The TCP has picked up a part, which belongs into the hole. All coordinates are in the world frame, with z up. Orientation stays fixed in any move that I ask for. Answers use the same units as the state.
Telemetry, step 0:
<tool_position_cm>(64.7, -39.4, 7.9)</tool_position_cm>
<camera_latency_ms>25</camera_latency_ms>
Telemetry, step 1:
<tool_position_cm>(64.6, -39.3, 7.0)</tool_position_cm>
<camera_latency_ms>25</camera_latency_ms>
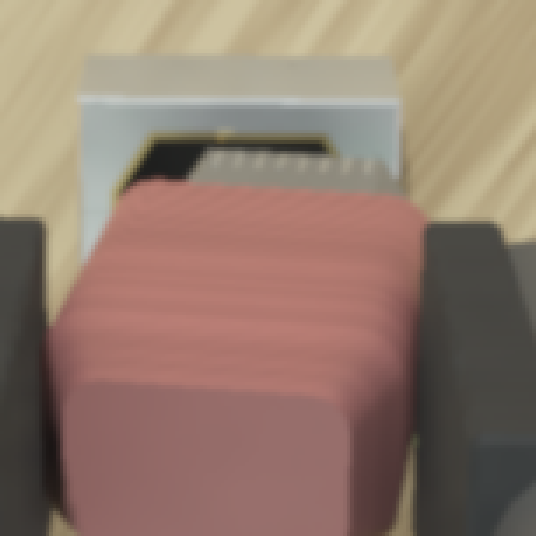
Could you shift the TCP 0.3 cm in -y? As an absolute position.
(64.6, -39.6, 7.0)
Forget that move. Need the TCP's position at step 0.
(64.7, -39.4, 7.9)
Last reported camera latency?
25 ms
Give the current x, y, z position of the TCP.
(64.6, -39.3, 7.0)
